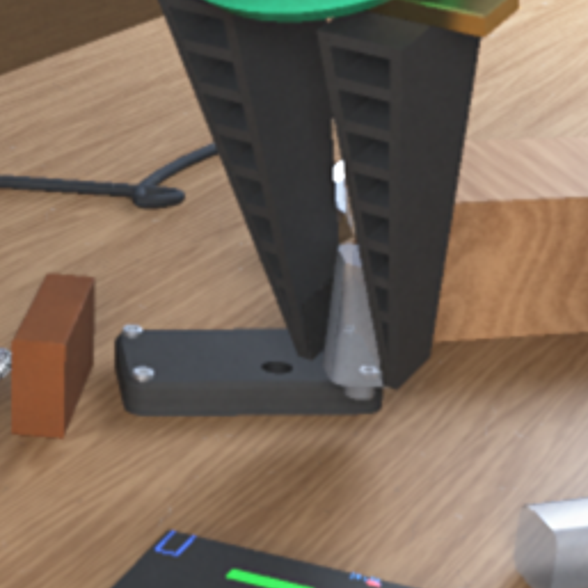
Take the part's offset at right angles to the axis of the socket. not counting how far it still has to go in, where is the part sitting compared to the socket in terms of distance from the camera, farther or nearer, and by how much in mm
nearer, 16.3 mm
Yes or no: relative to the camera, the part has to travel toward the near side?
No
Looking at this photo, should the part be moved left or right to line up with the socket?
It should be moved left.
